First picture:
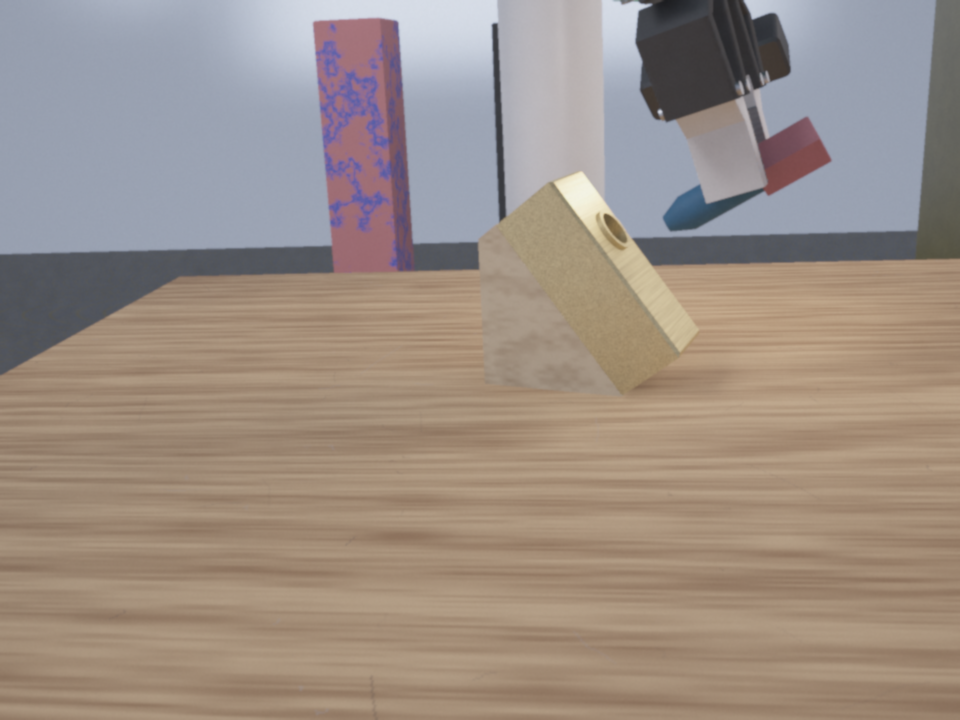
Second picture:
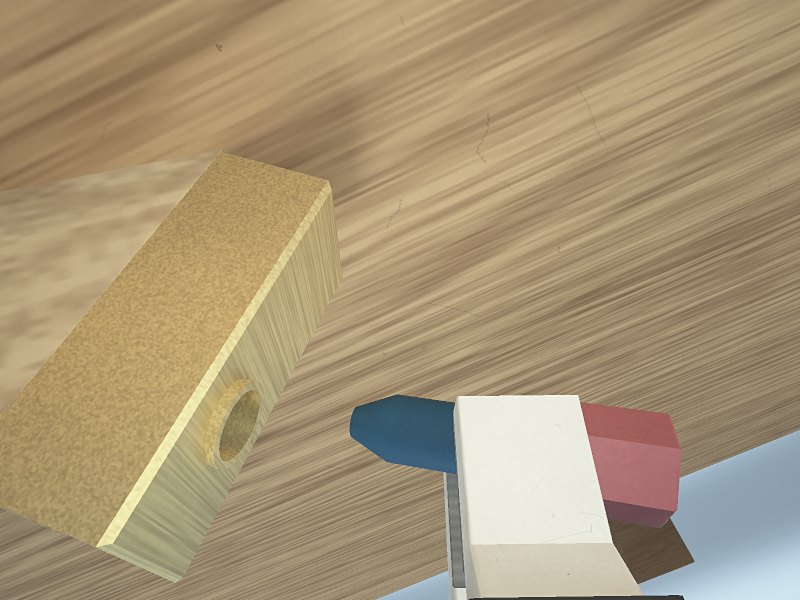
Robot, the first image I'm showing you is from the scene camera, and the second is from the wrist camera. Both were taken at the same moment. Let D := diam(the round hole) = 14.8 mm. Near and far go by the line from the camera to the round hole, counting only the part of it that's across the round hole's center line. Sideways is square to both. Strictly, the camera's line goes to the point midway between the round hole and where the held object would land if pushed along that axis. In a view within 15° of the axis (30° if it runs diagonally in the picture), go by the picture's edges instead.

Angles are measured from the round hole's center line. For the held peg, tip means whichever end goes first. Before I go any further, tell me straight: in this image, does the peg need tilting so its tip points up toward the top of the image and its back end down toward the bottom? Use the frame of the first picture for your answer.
No
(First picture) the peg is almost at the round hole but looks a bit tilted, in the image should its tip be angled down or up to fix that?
its tip should be angled down.
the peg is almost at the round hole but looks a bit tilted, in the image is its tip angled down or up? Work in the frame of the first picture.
its tip is angled up.
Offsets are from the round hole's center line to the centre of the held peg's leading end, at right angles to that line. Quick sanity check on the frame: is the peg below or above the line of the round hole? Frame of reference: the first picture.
Below
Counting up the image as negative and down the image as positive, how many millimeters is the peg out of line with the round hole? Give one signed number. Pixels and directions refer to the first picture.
+11 mm
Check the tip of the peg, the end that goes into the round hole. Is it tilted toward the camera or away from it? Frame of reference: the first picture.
Toward the camera
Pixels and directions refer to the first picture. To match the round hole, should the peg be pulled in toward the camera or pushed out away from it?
Pushed out
